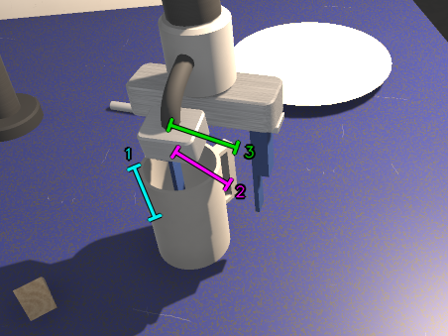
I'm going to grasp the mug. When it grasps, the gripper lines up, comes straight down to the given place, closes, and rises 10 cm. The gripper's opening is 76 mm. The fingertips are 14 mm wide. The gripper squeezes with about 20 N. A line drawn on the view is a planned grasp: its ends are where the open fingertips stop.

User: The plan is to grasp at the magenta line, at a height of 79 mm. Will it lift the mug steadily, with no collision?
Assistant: Yes.
